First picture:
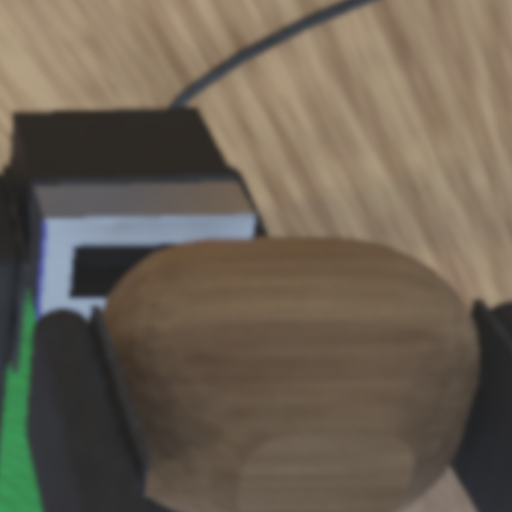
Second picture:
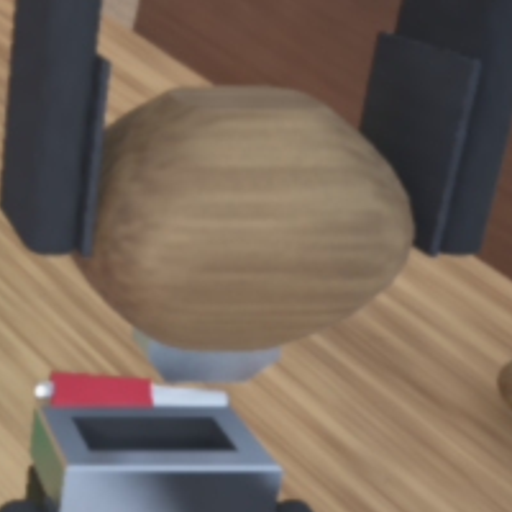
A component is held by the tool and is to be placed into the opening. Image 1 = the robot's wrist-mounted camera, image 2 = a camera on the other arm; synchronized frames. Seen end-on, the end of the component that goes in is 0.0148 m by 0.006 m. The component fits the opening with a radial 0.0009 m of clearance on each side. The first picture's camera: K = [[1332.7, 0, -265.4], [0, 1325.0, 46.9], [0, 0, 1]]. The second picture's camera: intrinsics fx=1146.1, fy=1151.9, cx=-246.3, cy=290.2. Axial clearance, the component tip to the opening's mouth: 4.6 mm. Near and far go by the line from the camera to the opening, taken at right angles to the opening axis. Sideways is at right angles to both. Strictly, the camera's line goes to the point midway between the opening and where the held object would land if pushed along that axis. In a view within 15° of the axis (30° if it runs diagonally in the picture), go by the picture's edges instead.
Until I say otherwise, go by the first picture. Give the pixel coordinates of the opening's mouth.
(143, 271)

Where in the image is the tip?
(219, 255)

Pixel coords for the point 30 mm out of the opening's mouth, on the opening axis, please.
(218, 467)

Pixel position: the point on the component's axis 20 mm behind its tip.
(278, 383)

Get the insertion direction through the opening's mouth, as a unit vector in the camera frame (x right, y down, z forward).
[0.03, -0.48, 0.88]

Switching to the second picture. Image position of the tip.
(198, 375)

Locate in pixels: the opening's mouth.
(152, 433)

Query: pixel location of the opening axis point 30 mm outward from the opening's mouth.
(190, 177)

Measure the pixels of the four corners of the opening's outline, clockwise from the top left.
(70, 417), (213, 417), (239, 451), (88, 451)

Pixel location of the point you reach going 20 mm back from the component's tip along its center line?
(225, 210)

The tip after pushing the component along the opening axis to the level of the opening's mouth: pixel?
(192, 410)

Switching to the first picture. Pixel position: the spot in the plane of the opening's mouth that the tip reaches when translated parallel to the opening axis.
(207, 230)

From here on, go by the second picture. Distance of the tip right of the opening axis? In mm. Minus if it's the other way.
3.9

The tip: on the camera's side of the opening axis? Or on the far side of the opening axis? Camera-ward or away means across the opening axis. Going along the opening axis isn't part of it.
far side

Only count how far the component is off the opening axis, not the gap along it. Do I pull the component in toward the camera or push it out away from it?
Pull it in toward the camera, 7.6 mm.

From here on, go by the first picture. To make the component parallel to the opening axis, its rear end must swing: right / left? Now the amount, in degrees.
0 degrees
